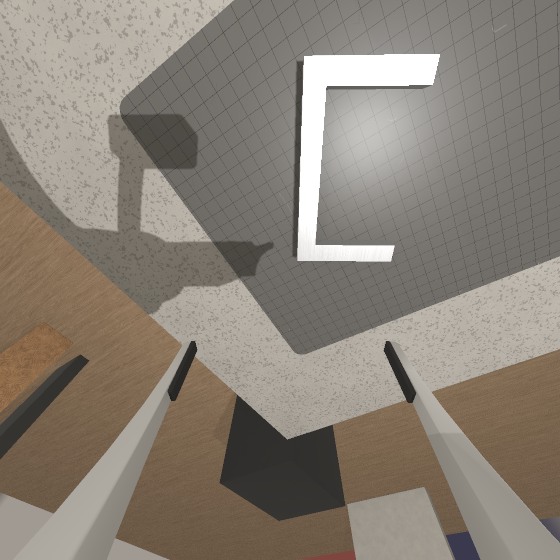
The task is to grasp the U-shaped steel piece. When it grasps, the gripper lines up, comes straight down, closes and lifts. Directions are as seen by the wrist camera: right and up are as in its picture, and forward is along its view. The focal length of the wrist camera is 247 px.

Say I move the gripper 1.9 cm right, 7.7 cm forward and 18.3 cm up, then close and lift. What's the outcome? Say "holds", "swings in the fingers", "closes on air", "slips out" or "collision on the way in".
collision on the way in

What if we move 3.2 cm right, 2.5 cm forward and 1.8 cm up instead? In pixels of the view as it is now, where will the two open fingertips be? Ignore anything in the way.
[275, 298] and [426, 297]

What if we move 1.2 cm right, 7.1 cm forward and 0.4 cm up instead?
[247, 312] and [357, 312]

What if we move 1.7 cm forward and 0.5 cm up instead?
[208, 325] and [369, 325]

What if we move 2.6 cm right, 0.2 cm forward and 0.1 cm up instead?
[258, 340] and [444, 340]

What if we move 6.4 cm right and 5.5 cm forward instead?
[325, 322] and [448, 322]

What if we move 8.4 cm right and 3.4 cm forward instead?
[368, 328] and [511, 328]
